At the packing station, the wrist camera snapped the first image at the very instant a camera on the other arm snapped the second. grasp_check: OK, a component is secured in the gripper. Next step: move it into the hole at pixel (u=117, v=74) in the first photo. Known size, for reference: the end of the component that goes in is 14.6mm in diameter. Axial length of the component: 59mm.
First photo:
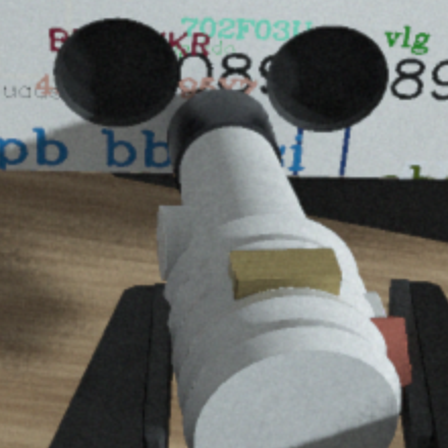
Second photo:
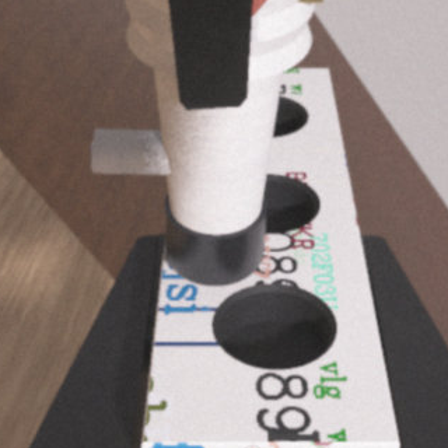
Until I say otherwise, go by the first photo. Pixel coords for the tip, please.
(218,132)
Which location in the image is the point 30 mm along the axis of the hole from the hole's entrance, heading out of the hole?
(114,204)
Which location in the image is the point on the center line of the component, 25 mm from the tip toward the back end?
(246,236)
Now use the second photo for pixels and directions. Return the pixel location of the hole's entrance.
(268,202)
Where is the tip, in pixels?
(214,253)
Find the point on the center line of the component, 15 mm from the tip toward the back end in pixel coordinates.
(216,172)
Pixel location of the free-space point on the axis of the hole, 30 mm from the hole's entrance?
(272,31)
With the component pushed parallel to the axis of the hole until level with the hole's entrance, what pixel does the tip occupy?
(214,257)
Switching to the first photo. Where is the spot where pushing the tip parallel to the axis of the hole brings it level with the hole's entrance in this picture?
(218,129)
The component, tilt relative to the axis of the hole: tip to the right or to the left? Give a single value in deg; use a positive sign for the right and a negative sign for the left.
-4.7
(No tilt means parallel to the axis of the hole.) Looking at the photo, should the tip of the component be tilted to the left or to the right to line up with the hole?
To the right.
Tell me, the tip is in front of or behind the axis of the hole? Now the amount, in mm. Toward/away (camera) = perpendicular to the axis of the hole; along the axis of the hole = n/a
behind, 9.4 mm
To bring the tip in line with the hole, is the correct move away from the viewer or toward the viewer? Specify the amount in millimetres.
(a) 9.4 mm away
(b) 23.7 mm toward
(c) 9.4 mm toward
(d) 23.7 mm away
c
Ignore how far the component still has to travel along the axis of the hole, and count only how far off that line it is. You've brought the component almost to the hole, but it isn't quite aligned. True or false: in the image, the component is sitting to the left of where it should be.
False
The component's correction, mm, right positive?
-13.4 mm
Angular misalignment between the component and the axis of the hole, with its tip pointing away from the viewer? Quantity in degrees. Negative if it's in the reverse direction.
1.4
